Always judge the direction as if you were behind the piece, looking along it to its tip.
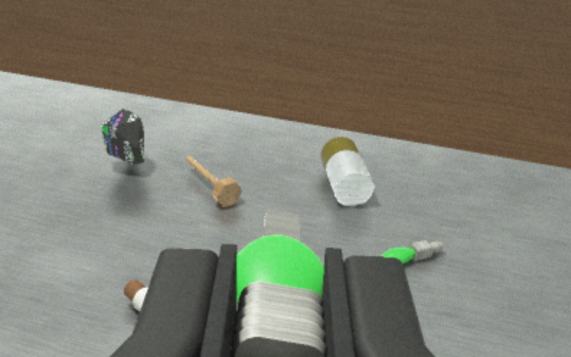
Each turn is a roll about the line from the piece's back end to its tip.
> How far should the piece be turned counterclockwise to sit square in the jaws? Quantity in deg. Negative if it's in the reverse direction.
8
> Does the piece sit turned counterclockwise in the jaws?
no
